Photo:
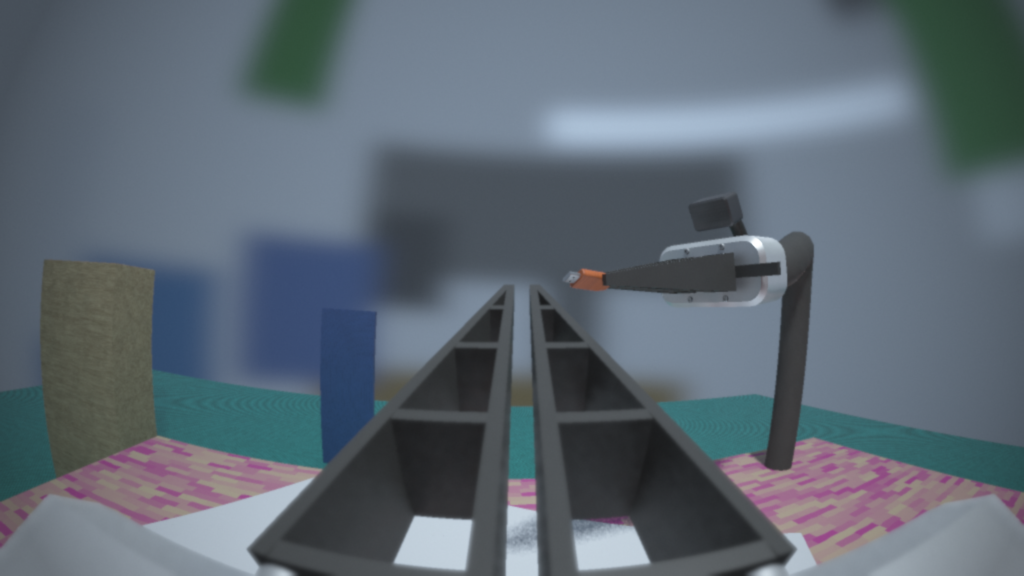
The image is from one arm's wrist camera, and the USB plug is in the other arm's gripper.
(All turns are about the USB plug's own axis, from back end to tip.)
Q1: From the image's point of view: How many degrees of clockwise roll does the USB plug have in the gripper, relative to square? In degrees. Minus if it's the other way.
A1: -30.9

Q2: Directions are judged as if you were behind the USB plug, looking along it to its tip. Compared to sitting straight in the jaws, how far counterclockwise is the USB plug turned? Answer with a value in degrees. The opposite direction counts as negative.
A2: -30.9
